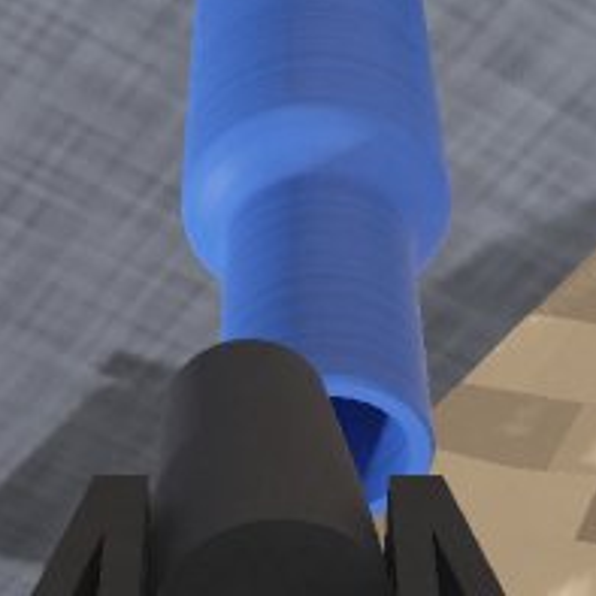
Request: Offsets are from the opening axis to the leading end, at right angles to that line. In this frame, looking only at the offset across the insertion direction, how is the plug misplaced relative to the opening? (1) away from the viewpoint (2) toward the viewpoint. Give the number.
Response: 2

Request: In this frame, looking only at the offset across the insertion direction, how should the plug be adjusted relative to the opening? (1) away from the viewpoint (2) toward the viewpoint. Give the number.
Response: 1

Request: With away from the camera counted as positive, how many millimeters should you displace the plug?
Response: 16.9 mm

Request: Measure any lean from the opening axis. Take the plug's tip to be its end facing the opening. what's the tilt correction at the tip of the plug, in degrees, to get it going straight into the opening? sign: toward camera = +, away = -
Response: +19°

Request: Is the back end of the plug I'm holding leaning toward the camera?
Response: Yes.

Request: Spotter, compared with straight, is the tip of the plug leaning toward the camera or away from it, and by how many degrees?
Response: Away from the camera, 19°

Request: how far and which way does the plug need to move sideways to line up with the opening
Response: 6.1 mm right

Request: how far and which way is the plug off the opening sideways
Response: 6.1 mm left

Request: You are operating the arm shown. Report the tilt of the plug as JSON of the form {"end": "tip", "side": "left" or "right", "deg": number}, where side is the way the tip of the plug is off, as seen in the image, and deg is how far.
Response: {"end": "tip", "side": "left", "deg": 5}

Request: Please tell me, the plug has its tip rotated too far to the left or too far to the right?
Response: Too far to the left.

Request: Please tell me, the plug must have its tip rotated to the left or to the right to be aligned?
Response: To the right.
